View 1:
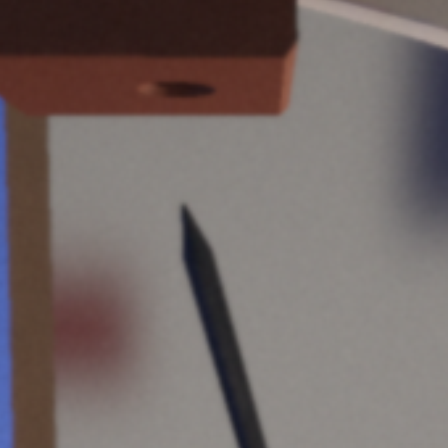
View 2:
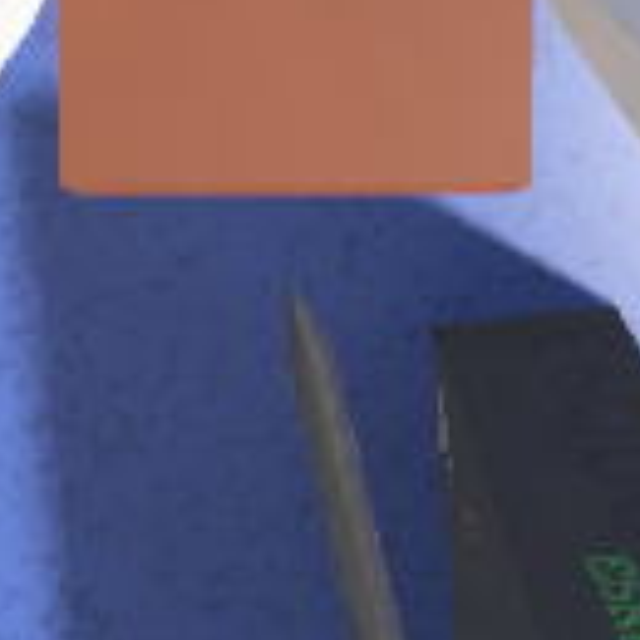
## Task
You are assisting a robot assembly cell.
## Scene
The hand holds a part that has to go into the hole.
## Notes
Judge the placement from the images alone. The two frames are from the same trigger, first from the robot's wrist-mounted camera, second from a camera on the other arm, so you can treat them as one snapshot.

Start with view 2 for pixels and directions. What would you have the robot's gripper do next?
Tilt the part's back end 14° to the left and 13° away from the viewer, pivoting on its tip. Then push it straight in.
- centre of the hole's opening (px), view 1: [177, 89]
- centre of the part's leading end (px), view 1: [183, 203]
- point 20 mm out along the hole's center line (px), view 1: [186, 288]
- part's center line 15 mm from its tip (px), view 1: [220, 334]
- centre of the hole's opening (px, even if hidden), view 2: [287, 138]
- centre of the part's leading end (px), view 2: [292, 284]
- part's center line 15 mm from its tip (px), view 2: [341, 491]
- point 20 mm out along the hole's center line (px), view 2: [287, 398]
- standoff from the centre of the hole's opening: 11.2 mm
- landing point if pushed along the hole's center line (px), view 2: [292, 138]
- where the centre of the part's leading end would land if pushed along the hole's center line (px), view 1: [177, 90]
